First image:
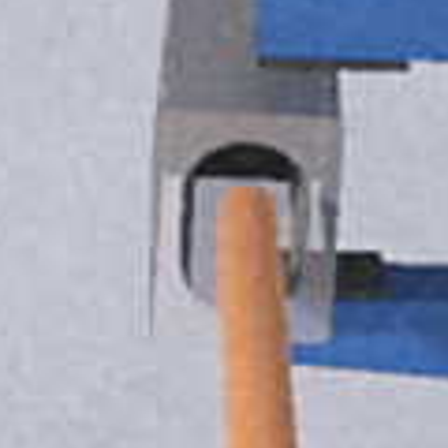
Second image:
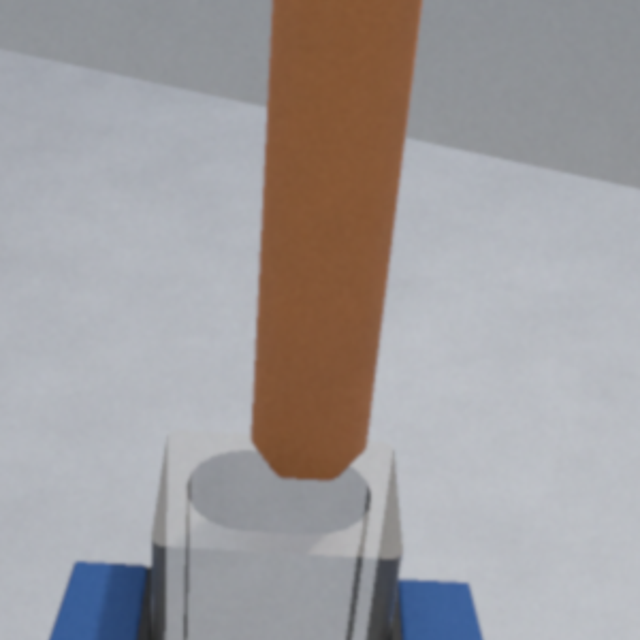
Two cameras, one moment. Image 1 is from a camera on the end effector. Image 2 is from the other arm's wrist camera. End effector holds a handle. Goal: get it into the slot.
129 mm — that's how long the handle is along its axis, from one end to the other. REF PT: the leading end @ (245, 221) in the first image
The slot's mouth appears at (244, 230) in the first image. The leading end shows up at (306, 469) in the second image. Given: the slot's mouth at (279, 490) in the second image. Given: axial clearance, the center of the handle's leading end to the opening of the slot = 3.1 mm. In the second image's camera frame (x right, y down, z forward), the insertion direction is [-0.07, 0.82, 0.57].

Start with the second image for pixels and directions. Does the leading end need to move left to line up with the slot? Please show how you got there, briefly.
Leading end at (306, 469), slot at (279, 490)
Gap along the axis ≈ 3.1 mm
Pushed straight in, it lands at (304, 492)
Its miss has a component of 25.1 px right
Scale that way ≈ 9.58 px/mm
Offset = 25.1 / 9.58 = 2.6 mm
Answer: yes
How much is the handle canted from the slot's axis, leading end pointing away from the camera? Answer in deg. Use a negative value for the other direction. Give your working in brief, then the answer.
If it were straight, the handle would be seen about 50° from end-on
It's seen about 48° from end-on
Its back end leans 50 - 48 = 2° closer to the camera, so its leading end points farther from the camera
Answer: 2
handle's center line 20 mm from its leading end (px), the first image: (252, 324)
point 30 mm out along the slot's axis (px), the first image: (243, 388)
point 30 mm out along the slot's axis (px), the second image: (298, 238)
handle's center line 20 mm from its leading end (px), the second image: (320, 309)
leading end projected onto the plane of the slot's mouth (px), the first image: (245, 206)
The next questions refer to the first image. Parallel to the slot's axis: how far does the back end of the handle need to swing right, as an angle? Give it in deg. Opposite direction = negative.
-2
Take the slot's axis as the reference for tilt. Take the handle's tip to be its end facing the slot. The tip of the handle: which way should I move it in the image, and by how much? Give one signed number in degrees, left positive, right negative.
-2°
